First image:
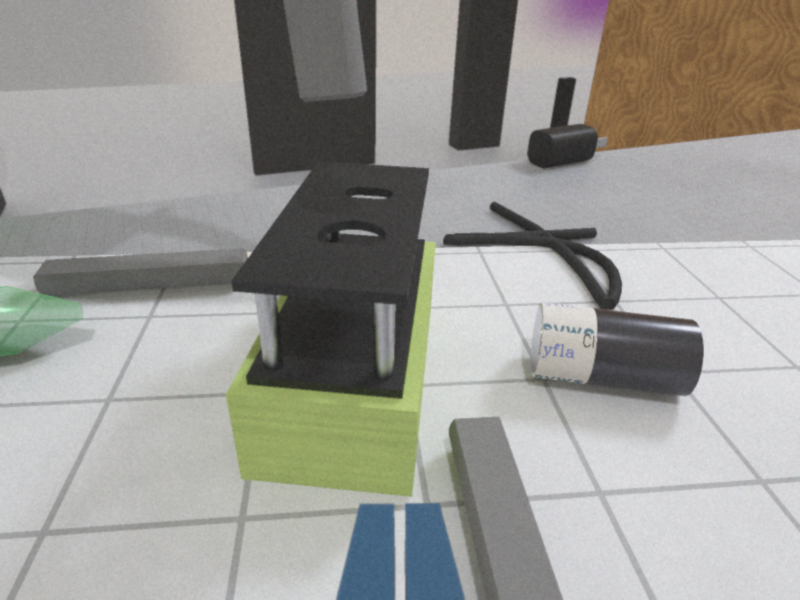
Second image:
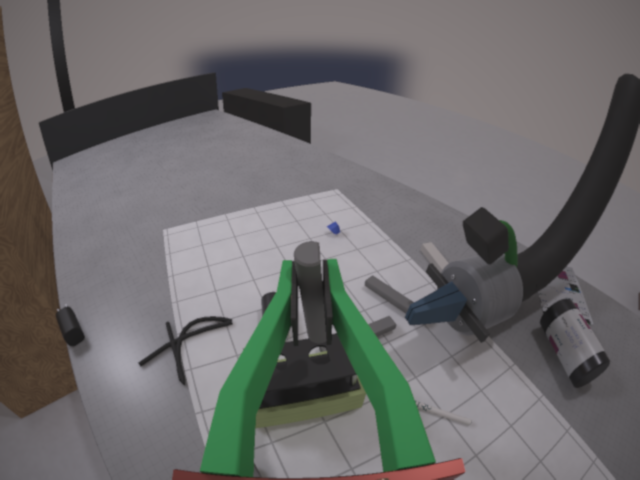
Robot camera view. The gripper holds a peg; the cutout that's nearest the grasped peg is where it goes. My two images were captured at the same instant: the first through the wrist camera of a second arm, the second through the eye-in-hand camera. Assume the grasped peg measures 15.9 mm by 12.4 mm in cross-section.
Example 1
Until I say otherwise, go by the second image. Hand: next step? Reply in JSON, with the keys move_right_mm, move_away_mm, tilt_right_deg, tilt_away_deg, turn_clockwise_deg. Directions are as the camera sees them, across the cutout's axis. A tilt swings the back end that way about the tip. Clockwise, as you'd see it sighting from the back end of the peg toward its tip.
{"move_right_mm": 1.7, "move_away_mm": 4.8, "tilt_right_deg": 4, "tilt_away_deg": 10, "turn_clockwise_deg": -11}

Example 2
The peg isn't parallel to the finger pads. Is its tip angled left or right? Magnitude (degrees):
right, 3°

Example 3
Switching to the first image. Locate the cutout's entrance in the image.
[351, 234]

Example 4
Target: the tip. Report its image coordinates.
[334, 98]

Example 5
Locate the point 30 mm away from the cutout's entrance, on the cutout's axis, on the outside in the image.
[349, 118]

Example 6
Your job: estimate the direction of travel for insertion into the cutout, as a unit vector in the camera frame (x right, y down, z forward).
[-0.03, 0.85, 0.53]

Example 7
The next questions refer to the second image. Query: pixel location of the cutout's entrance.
[320, 354]

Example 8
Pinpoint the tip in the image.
[319, 333]

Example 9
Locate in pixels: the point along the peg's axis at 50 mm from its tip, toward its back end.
[314, 291]

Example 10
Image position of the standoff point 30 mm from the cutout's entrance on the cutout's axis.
[321, 331]

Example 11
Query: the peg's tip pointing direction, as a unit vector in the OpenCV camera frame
[0.05, 0.69, 0.72]

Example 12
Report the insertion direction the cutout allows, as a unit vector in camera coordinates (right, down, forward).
[-0.02, 0.80, 0.60]

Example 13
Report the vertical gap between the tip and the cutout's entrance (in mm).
33.8 mm

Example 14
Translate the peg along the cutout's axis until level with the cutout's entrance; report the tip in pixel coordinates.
[318, 359]

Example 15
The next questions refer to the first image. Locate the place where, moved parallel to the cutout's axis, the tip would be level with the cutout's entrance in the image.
[338, 228]

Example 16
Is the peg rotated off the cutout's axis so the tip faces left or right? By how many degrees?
right, 7°
